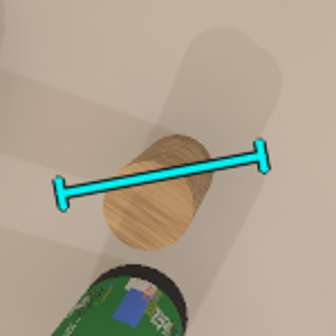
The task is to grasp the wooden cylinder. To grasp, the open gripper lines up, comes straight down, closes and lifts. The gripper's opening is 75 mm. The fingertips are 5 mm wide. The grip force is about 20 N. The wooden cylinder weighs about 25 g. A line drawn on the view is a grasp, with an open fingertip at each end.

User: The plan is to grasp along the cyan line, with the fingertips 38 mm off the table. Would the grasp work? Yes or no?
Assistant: Yes
